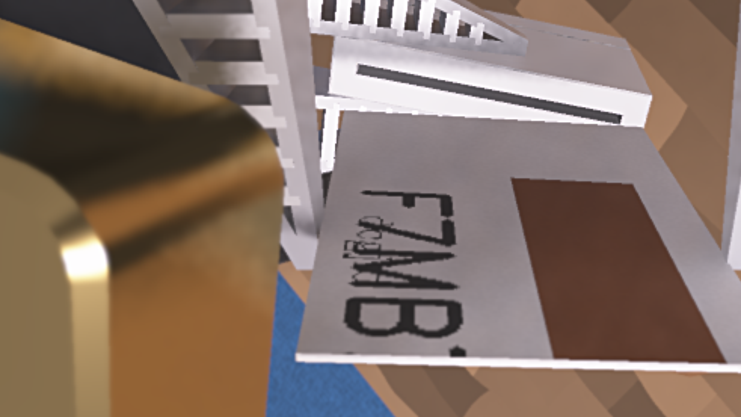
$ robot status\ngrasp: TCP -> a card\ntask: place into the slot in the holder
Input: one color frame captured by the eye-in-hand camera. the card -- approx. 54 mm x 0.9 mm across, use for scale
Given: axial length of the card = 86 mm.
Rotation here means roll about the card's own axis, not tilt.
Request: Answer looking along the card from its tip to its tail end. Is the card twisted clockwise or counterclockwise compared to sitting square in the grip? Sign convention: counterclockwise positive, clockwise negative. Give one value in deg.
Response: 5
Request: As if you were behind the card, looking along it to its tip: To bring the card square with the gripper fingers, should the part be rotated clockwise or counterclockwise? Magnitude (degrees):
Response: counterclockwise, 5°
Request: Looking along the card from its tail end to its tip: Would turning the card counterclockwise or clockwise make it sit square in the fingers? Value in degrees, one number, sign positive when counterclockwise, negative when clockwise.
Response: 5
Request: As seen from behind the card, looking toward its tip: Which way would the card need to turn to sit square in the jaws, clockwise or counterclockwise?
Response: counterclockwise
